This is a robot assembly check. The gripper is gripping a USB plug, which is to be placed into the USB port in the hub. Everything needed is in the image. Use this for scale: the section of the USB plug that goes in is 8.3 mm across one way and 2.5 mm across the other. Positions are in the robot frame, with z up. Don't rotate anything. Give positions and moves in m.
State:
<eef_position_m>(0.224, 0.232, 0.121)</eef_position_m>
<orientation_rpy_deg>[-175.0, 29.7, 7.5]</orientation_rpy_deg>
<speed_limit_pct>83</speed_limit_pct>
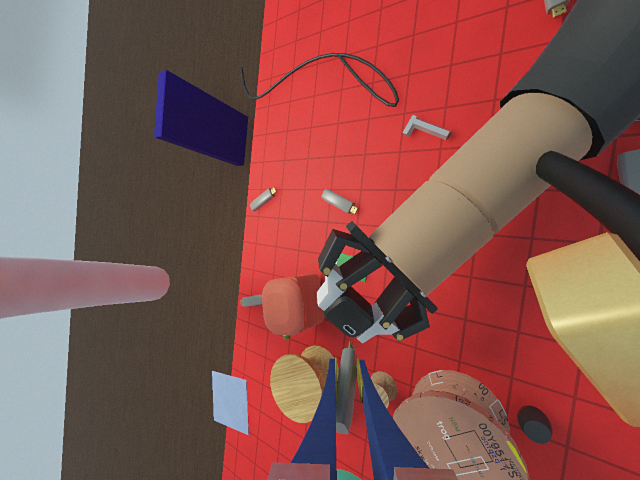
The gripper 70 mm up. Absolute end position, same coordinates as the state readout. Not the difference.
(0.224, 0.232, 0.191)
